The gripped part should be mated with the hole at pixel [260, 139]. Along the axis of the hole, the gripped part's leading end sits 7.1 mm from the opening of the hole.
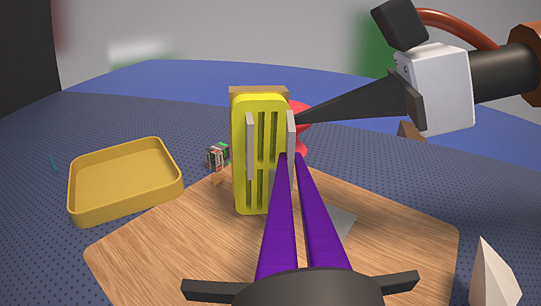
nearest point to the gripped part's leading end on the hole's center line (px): (261, 143)
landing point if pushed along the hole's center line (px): (286, 134)
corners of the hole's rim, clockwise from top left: (258, 111), (264, 111), (263, 164), (257, 164)
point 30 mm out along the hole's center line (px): (265, 157)
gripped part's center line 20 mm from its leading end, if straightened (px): (294, 149)
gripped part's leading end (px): (288, 137)

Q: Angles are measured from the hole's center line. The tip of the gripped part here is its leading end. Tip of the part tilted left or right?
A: Right

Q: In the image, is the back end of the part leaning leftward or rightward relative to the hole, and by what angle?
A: Leftward, 10°

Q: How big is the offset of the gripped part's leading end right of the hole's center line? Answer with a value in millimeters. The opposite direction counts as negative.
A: 22

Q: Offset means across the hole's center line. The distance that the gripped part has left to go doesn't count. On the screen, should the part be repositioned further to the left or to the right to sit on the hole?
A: It should be repositioned further to the left.
